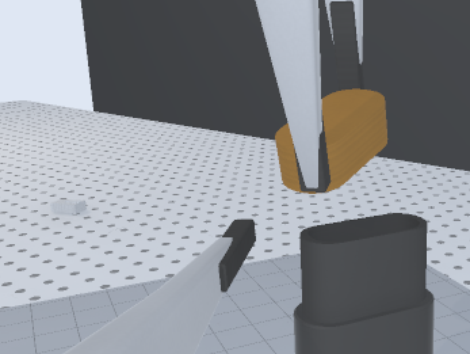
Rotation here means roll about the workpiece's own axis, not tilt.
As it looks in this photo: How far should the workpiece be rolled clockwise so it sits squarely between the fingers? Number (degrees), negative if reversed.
-18
